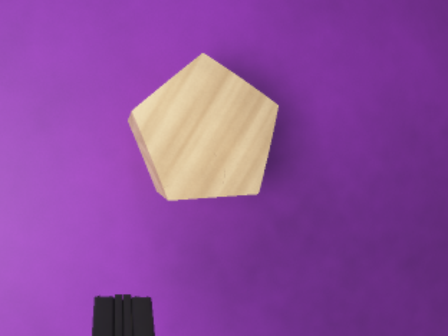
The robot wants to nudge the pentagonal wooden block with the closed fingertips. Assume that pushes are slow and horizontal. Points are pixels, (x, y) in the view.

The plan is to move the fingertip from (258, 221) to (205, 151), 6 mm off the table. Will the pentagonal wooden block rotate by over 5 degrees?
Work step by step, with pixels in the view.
In the view, it goes mostly up.
The center of mass is at (199, 134). Projected to the push's height, it's at (192, 136).
The push's line passes through the center of mass.
Pushing up, through the center of mass, slides it with almost no turn.
Answer: No
